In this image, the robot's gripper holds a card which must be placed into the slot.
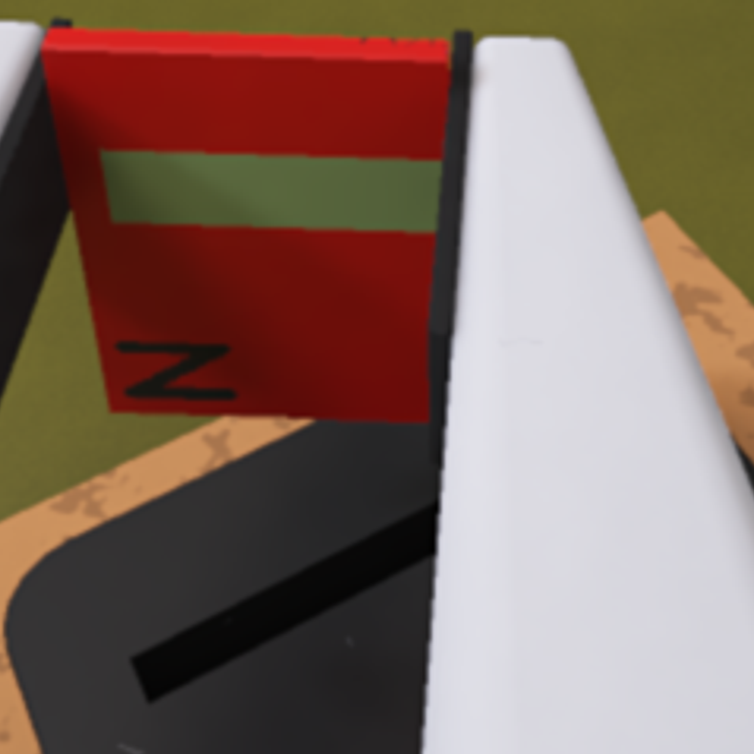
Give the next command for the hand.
Swing the card's top 7° left, pivoting on its leading end. Turn it 30° counterclockwise, as seen from its top. Move the card 2.4 mm left and 3.4 mm towards the camera. Then slide it straight in.

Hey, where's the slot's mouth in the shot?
(301, 596)

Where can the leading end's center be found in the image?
(281, 409)

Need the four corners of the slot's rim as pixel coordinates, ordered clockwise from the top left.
(128, 658), (441, 498), (466, 537), (148, 705)

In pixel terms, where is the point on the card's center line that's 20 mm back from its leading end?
(261, 196)

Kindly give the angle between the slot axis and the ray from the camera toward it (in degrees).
35

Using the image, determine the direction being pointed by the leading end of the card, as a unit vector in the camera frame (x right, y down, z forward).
[-0.02, 0.80, 0.60]

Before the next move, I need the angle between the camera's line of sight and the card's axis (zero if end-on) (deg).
42

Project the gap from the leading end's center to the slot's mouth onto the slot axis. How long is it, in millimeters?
17.3 mm

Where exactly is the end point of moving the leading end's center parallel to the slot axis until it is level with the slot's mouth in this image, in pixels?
(321, 550)
